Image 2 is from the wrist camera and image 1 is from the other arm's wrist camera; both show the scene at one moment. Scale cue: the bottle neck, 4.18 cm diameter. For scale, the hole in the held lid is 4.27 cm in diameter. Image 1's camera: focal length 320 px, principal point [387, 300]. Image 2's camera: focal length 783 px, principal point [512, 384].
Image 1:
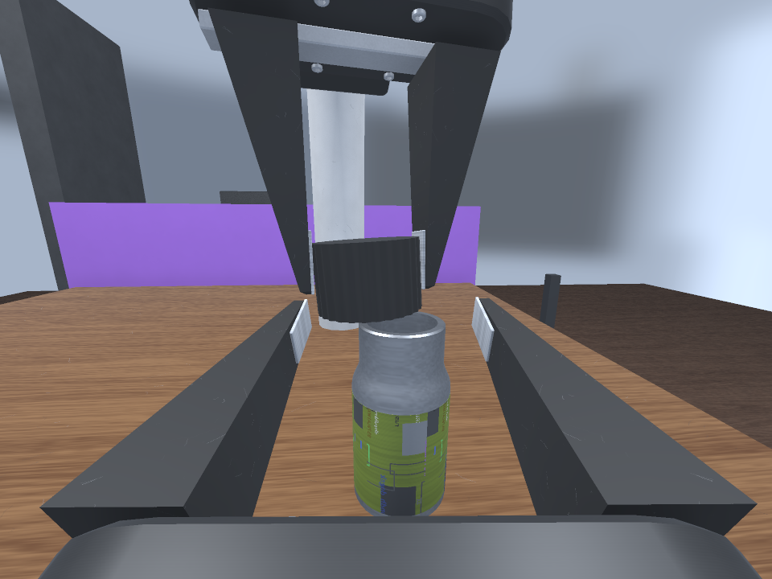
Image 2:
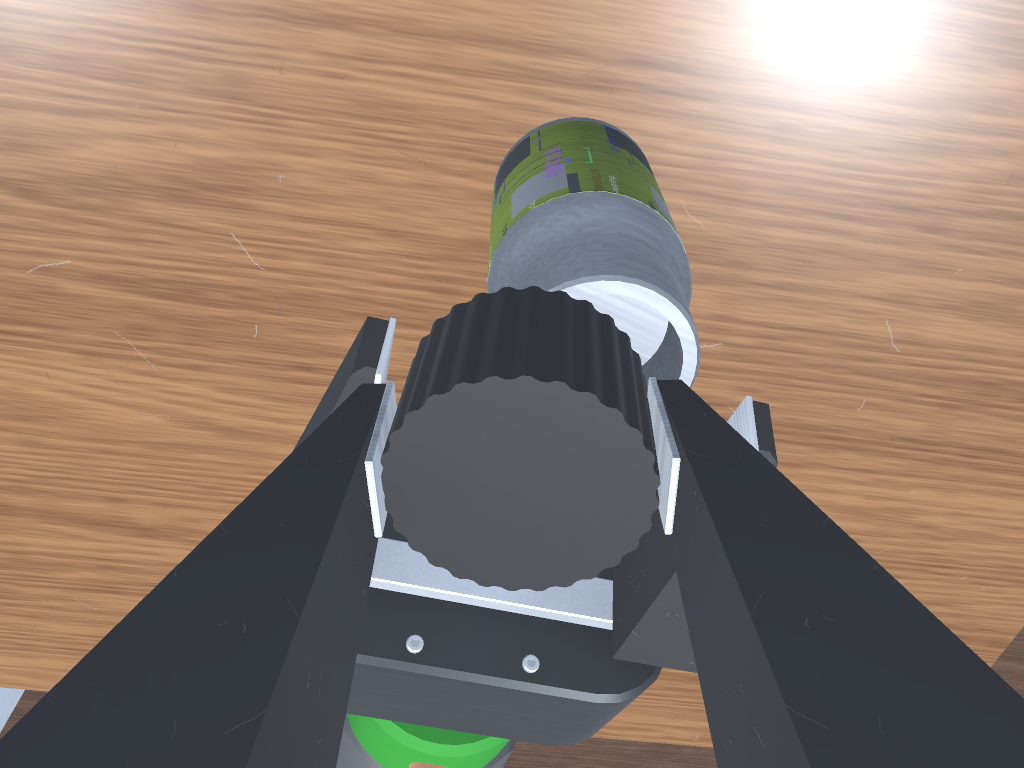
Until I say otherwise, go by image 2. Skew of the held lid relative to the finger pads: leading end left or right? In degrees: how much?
3° right

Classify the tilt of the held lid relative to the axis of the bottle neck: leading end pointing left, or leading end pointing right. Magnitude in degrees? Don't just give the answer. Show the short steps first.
Leading end at [526, 392]
30 mm back along its center line: [518, 489]
If it were straight, that would be at [529, 493]
The difference has a component of 9.9 px left
At about 5.85 px/mm, that's 9.9 / 5.85 = 1.7 mm
Its back end leans asin(1.7 / 30) = 3° that way, so its leading end points right
Answer: 3° right

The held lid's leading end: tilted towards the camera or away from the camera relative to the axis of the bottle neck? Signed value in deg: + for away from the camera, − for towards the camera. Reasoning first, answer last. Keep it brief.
If it were straight, the held lid would be seen about 35° from end-on
It's seen about 34° from end-on
Its back end leans 35 - 34 = 1° towards the camera, so its leading end points away from the camera
Answer: 1

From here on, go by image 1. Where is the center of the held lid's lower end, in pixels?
[370, 307]

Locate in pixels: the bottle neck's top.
[401, 321]

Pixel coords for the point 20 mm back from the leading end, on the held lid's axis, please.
[367, 264]

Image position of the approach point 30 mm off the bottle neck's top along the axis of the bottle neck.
[403, 259]

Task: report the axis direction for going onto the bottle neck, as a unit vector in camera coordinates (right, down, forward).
[-0.01, 0.97, 0.24]

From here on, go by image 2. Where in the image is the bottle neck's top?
[600, 366]

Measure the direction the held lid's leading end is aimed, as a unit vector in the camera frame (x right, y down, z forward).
[0.06, -0.55, 0.84]

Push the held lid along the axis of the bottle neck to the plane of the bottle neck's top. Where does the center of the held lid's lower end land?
[526, 370]

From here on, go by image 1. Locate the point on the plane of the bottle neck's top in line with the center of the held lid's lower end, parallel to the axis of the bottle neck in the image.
[370, 324]
